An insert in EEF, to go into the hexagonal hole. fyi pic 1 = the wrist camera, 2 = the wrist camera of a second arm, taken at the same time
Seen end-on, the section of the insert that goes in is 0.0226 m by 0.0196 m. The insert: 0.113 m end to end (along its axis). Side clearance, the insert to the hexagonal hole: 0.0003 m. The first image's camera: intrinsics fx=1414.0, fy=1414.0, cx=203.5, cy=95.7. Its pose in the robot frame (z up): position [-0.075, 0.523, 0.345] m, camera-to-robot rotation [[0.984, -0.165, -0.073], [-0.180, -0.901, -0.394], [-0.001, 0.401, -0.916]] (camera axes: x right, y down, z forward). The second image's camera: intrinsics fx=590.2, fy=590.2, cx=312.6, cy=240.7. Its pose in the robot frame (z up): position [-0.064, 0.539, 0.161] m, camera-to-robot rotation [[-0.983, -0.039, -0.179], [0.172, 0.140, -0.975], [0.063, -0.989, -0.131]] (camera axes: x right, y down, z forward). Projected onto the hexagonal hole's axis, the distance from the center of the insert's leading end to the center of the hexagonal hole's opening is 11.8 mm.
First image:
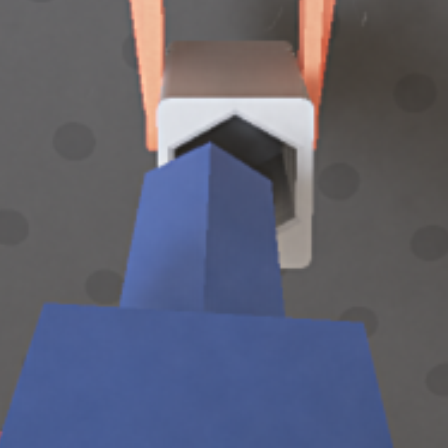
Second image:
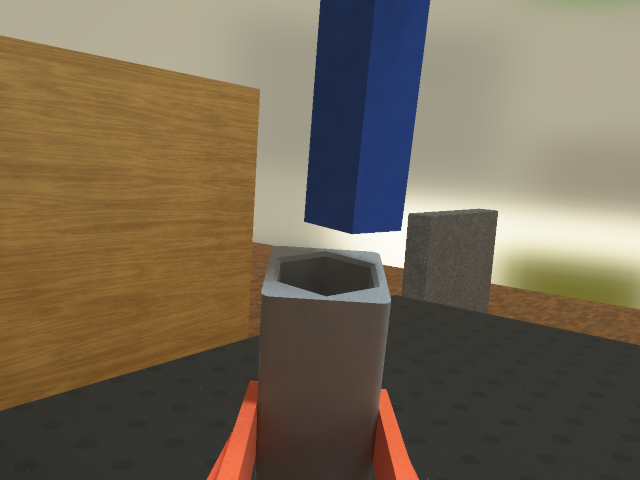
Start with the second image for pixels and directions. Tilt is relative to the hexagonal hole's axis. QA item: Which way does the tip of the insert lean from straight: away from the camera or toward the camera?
The tip leans 1.9° toward the camera.
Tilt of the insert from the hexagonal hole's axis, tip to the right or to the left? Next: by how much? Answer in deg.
Left, 0.8°
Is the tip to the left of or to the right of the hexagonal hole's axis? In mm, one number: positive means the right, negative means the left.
5
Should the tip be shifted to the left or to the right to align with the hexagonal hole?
Left
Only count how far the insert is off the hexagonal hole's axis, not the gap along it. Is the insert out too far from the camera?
Yes
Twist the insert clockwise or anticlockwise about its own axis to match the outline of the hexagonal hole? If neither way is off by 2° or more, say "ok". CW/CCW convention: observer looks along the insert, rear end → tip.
Anticlockwise
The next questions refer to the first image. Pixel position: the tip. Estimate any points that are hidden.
[206, 211]
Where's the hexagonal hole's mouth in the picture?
[235, 184]
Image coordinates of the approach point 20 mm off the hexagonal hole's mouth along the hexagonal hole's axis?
[237, 220]
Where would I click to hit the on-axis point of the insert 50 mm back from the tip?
[200, 341]
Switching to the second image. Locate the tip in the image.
[352, 219]
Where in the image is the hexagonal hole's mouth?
[326, 271]
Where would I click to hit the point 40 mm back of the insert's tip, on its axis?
[372, 16]
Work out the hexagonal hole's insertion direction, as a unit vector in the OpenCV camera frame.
[-0.06, 0.94, 0.33]
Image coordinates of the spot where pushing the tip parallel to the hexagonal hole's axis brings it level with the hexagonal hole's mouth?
[348, 271]
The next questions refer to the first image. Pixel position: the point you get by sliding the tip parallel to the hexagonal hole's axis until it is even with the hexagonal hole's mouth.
[206, 191]
